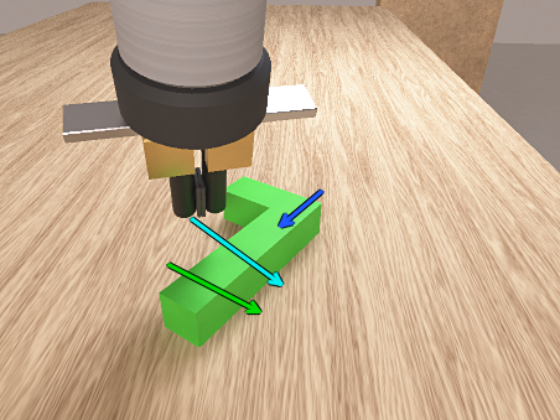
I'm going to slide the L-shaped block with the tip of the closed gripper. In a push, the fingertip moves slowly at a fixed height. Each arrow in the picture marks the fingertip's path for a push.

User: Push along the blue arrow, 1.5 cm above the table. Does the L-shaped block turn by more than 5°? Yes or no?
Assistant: No
